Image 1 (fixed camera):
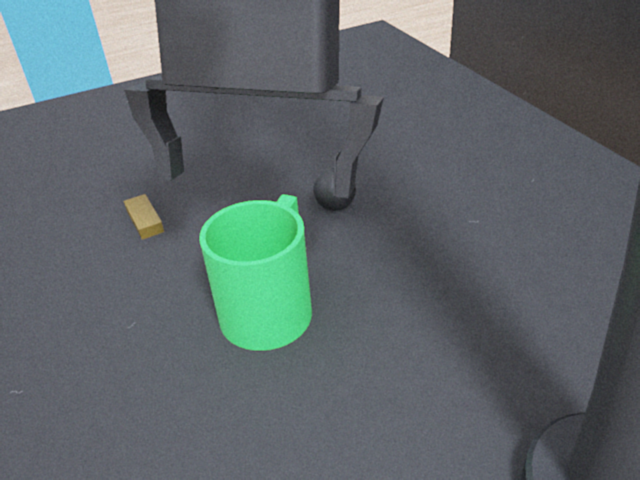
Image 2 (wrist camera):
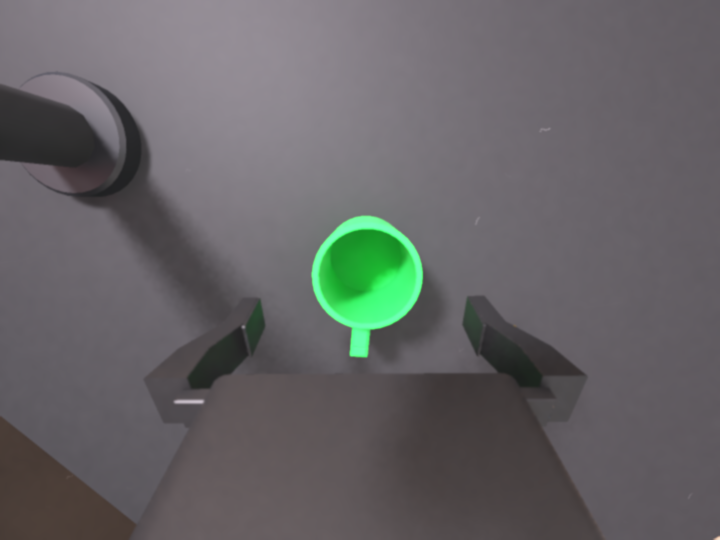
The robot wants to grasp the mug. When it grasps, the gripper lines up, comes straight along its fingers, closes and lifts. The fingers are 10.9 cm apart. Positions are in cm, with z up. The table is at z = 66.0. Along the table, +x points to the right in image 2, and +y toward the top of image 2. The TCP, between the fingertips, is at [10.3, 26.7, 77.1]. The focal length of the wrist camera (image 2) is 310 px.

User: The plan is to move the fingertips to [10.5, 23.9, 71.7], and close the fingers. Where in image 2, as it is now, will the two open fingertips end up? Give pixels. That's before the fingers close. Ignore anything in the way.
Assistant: [290, 322] and [440, 321]

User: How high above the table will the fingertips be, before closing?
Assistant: 5.7 cm

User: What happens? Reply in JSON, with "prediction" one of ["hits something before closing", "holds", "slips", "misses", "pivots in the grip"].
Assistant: {"prediction": "holds"}
